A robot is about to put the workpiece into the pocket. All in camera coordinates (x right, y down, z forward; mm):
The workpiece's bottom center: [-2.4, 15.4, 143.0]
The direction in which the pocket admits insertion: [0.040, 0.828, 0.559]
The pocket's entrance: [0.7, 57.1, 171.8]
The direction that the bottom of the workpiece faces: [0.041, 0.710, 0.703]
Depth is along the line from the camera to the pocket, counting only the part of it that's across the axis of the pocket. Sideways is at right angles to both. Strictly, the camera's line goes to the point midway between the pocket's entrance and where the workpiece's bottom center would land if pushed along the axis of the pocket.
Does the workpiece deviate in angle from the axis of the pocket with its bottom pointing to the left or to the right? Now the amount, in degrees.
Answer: right, 1 degree

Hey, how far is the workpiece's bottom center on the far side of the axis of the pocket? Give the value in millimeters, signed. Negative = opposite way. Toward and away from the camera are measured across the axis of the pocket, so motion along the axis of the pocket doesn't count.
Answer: -1

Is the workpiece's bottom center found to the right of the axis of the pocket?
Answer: no

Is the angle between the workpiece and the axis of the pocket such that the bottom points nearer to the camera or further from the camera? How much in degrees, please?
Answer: further, 11 degrees
